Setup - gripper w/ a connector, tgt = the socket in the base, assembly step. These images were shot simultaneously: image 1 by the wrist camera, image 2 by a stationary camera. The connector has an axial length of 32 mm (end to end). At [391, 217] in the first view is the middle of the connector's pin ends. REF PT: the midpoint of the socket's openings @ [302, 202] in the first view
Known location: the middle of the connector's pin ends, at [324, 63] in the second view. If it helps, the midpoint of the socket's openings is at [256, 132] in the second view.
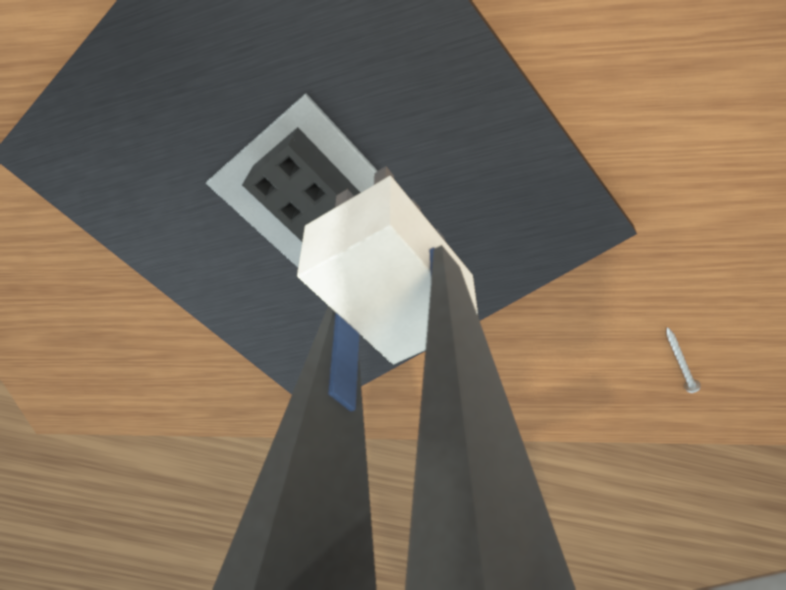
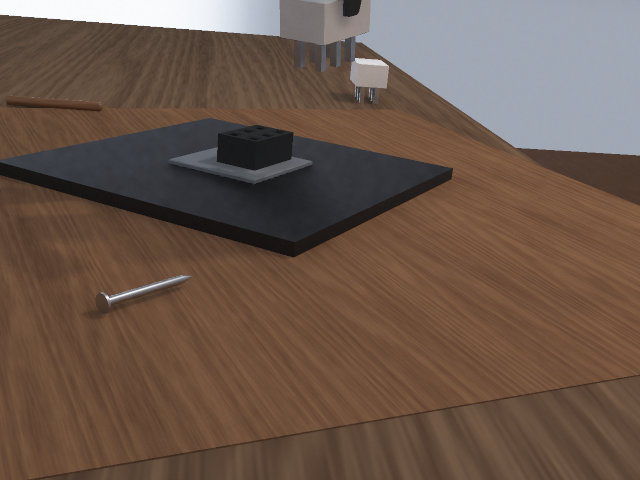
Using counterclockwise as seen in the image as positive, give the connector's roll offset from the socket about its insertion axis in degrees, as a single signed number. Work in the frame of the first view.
-6
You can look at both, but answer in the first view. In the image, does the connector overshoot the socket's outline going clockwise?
Yes.
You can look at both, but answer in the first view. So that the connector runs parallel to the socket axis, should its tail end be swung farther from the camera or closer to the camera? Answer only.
closer
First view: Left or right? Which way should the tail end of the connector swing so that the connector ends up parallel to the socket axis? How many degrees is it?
left, 7°
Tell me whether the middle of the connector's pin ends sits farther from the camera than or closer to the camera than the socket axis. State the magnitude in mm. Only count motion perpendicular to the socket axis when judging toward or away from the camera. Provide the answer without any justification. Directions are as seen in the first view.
closer, 31 mm
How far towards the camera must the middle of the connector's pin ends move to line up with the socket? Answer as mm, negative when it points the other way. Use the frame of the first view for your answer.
-31
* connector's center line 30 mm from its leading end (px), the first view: [391, 296]
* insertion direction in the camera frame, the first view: [0.09, -0.61, 0.78]
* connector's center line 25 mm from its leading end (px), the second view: [325, 10]
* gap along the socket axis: 41 mm
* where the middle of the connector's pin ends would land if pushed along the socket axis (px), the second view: [317, 148]
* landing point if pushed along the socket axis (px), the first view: [404, 149]
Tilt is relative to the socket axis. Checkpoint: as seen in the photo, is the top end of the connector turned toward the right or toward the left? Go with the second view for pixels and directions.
left
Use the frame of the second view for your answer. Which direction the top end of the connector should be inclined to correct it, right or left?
It should be inclined to the right.
